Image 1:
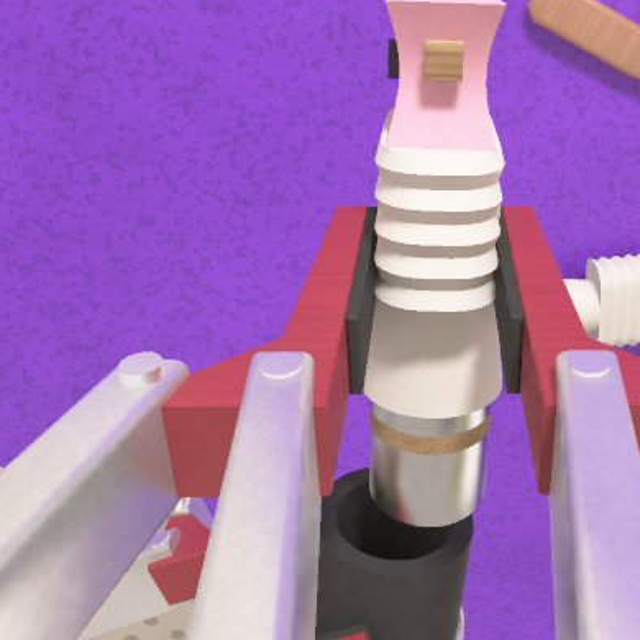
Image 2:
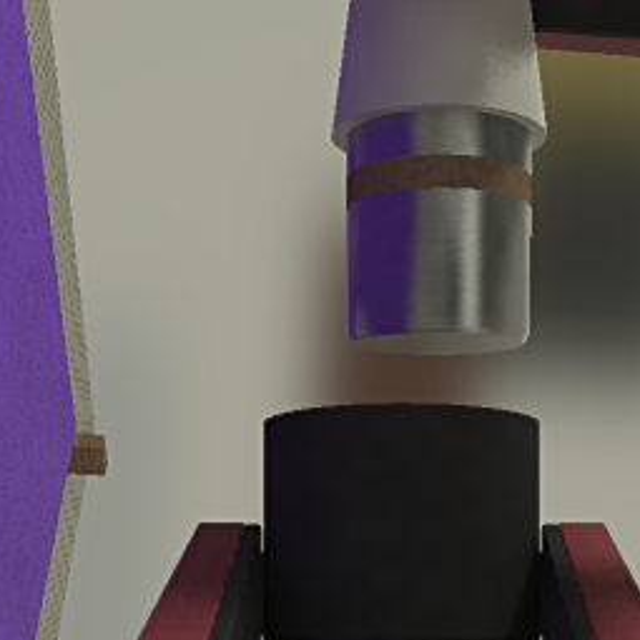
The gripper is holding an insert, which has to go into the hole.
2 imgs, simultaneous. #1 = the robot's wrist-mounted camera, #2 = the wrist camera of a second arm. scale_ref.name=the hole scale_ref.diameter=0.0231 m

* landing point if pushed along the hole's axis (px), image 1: [421, 533]

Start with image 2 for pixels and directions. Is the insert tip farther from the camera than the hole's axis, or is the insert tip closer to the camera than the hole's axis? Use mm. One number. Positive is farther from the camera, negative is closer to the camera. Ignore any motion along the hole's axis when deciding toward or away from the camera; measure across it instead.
5.4

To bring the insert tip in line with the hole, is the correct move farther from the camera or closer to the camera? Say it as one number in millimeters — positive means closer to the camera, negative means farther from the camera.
5.4
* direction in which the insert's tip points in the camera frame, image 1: [-0.04, 0.93, 0.36]

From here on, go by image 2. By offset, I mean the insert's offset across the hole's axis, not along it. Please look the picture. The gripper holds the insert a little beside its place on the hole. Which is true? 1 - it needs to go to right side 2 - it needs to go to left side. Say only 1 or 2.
2

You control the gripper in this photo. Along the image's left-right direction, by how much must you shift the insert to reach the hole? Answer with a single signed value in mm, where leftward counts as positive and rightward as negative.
+4.2 mm

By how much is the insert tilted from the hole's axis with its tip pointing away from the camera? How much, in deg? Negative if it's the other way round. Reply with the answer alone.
5

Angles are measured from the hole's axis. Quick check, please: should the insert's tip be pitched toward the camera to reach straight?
Yes
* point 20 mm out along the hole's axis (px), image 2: [401, 252]
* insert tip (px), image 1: [427, 488]
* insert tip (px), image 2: [437, 344]
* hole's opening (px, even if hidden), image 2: [401, 425]
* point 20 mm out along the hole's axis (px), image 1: [404, 430]
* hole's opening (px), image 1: [394, 515]
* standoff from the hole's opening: 10.5 mm
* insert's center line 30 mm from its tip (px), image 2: [439, 86]
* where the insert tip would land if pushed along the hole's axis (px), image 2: [437, 431]

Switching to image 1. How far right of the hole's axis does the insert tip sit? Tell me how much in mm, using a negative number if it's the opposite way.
5.6

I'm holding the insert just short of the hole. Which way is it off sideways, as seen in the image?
Right.

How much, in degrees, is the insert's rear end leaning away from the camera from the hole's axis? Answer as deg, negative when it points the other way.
0
